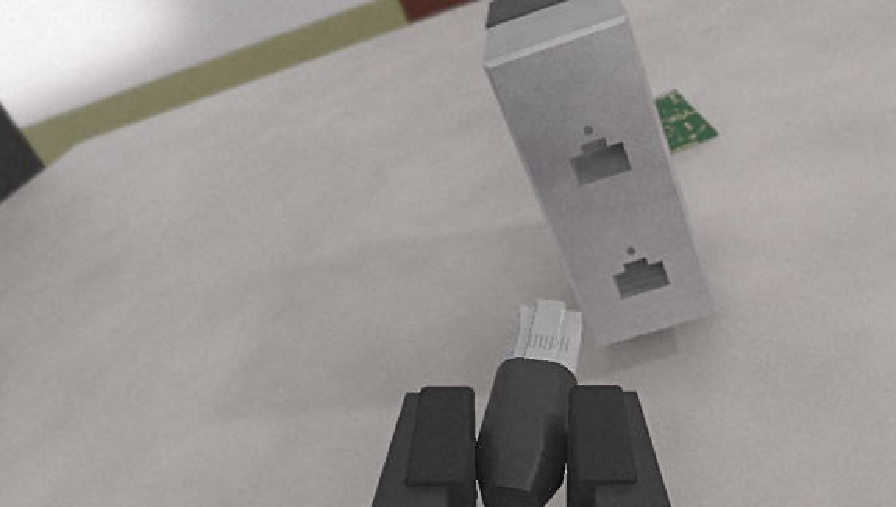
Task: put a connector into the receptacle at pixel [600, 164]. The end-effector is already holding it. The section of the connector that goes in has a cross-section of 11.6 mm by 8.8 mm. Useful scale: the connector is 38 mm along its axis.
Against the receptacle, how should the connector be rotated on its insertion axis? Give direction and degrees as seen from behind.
Anticlockwise 20°
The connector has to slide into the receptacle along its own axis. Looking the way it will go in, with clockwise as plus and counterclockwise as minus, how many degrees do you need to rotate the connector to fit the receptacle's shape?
-20°
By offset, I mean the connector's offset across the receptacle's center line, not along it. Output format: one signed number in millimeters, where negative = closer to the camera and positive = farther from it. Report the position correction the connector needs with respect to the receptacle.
-15
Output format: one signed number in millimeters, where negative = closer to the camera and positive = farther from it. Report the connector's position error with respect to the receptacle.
15
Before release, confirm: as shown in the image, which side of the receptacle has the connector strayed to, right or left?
Left
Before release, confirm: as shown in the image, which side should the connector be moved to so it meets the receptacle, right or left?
Right
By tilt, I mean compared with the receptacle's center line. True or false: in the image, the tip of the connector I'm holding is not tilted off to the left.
True
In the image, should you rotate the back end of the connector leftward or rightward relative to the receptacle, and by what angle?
Rightward, 11°
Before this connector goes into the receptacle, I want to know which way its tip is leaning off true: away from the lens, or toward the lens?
Toward the lens
